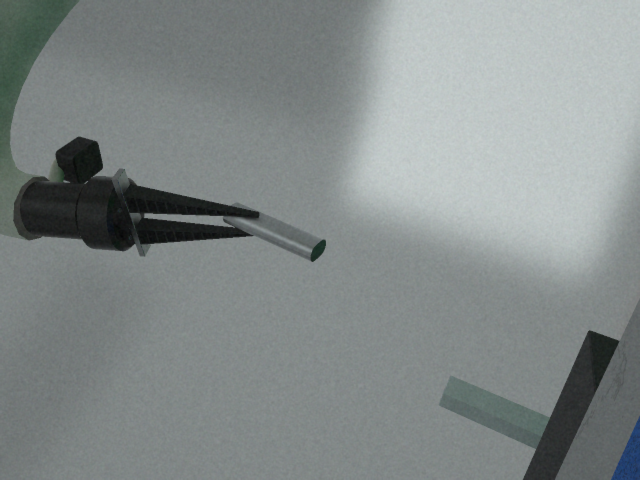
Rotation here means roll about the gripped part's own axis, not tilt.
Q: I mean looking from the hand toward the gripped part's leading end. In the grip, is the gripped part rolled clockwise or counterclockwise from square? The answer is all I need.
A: Counterclockwise
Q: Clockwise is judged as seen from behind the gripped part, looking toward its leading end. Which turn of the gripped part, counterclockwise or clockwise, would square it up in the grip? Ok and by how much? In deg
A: Clockwise, 10.1 deg
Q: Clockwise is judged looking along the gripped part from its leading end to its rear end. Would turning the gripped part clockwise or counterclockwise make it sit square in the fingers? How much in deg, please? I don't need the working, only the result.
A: Counterclockwise, 10.1 deg
